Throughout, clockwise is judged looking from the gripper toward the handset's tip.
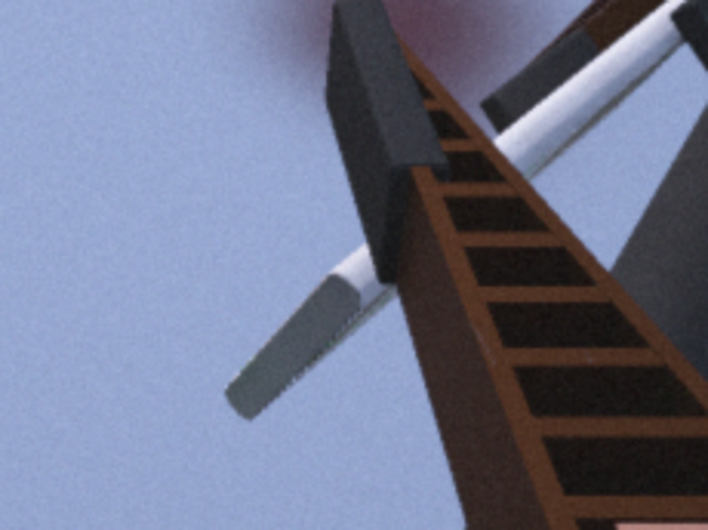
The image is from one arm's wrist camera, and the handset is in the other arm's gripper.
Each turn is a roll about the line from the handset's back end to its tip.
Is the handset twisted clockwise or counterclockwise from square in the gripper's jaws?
clockwise
